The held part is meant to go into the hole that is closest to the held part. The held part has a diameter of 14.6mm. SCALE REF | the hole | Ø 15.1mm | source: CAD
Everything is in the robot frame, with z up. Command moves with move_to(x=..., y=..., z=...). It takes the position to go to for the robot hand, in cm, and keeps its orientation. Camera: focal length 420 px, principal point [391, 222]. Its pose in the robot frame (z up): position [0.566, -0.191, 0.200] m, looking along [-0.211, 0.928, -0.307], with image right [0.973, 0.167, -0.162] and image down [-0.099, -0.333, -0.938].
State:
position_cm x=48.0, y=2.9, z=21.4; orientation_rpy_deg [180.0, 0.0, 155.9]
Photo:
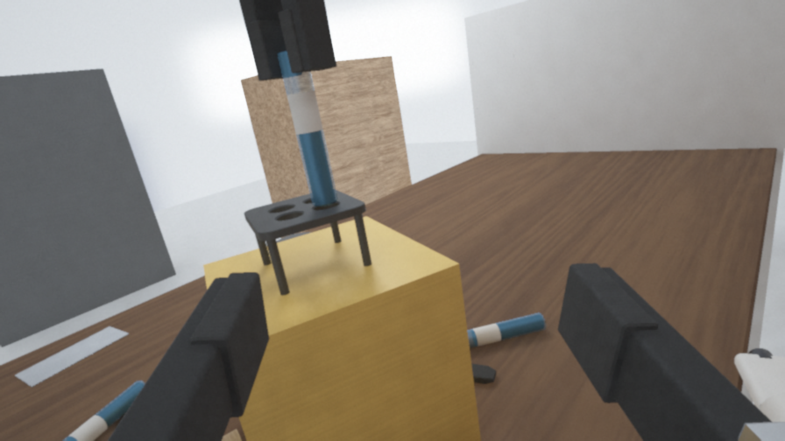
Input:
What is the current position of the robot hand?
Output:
x=48.0, y=2.9, z=21.4
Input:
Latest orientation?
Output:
[180.0, 0.0, 155.9]
